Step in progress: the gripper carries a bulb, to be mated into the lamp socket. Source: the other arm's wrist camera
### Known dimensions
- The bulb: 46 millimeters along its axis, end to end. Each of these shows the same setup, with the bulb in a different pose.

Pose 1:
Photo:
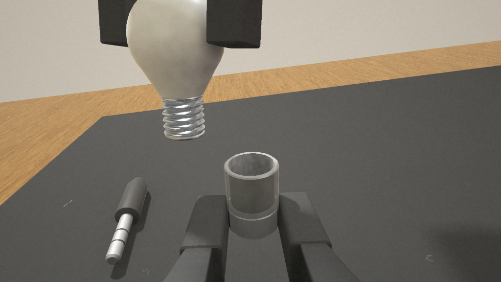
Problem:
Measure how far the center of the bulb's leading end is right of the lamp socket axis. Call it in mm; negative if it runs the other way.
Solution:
-20.9
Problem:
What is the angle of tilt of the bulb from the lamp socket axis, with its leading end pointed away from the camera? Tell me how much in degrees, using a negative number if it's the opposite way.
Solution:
-3.3

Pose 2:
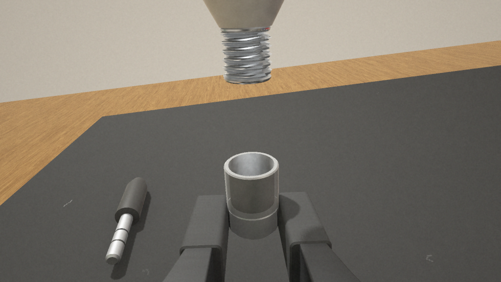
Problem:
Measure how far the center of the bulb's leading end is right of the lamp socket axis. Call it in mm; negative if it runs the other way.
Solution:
0.0
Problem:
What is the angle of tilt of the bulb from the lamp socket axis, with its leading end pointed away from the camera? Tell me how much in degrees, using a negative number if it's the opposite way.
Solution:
0.0

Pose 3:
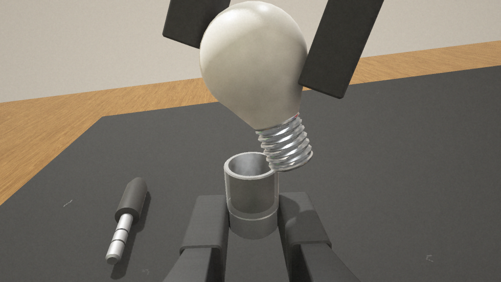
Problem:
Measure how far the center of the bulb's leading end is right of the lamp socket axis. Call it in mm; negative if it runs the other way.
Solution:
12.6
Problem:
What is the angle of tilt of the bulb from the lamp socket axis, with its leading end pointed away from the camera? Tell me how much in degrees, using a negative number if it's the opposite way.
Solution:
-7.4

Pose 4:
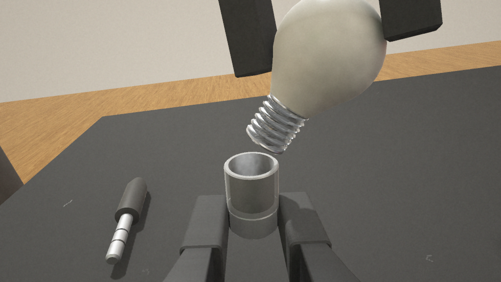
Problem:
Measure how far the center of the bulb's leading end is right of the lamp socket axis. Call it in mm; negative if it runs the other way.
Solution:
4.3
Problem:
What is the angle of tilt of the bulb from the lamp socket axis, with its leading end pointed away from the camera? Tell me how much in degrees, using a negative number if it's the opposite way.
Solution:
-1.1

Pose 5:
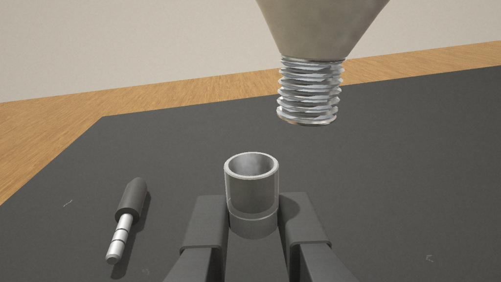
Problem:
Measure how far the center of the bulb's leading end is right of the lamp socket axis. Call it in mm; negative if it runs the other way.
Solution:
14.7

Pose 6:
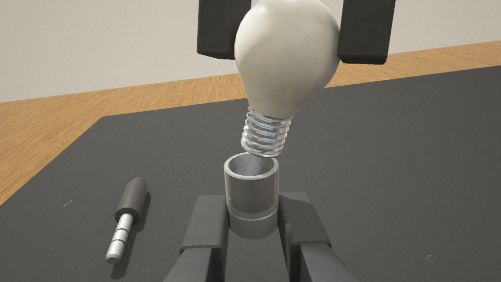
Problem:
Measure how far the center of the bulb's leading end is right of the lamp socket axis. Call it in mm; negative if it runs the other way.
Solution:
3.3
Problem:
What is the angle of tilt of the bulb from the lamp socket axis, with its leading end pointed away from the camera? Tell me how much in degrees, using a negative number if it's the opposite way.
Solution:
2.6

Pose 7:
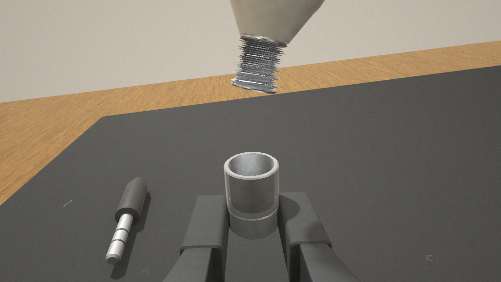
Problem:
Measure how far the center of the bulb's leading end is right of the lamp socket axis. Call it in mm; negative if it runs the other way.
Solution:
1.5
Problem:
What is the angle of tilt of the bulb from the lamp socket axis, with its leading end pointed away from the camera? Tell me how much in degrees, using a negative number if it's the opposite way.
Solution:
-8.5

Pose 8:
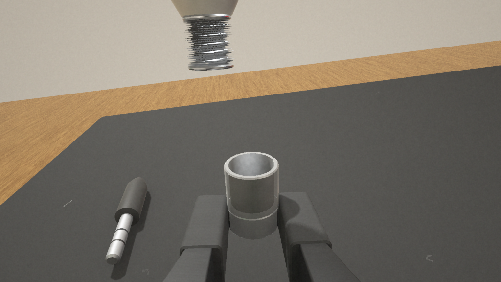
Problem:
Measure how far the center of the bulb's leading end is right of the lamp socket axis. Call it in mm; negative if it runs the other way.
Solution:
-10.2
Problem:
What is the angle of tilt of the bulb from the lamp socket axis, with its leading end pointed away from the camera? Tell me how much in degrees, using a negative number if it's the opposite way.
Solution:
-4.8
